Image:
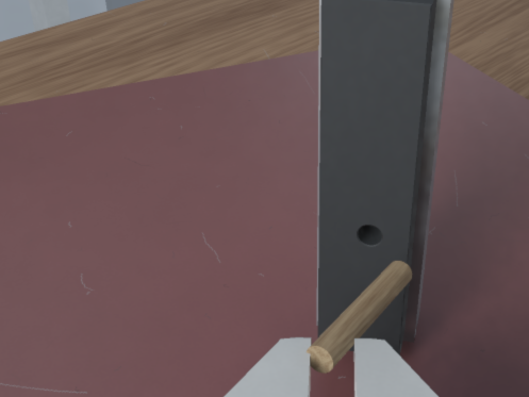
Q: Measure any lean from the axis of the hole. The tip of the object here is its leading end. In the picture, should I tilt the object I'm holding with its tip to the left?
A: Yes

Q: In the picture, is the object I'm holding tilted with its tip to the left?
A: No

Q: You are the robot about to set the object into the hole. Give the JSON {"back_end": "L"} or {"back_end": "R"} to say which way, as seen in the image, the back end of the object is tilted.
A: {"back_end": "L"}

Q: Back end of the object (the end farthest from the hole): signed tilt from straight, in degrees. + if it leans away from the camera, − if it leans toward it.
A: -6°

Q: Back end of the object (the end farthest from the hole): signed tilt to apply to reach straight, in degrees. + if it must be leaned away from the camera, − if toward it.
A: 6°

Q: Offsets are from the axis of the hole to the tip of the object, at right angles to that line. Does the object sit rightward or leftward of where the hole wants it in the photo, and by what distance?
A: Rightward, 8.0 mm

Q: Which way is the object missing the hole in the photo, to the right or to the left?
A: It's missing it to the right.
